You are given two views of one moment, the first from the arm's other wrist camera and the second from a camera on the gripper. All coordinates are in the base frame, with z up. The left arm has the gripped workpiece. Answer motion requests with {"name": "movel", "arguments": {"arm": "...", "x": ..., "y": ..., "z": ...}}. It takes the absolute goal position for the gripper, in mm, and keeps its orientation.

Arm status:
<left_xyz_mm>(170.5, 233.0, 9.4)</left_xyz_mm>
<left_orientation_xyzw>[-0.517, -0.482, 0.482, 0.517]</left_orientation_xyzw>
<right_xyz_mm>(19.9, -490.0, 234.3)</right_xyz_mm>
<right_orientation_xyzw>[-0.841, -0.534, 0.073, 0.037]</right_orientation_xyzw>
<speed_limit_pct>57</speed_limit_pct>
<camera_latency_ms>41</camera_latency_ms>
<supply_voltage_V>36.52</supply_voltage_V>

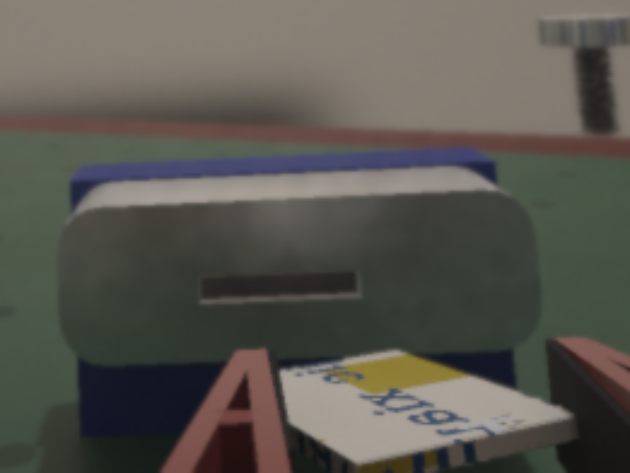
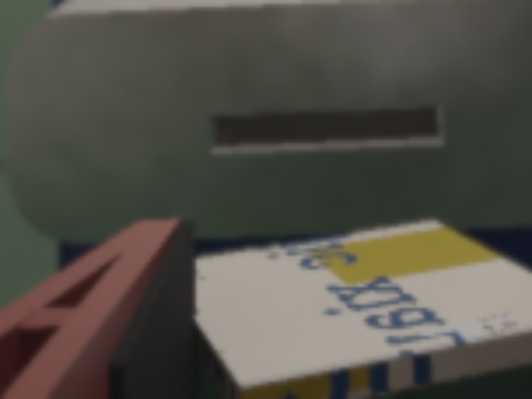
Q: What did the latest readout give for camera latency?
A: 41 ms
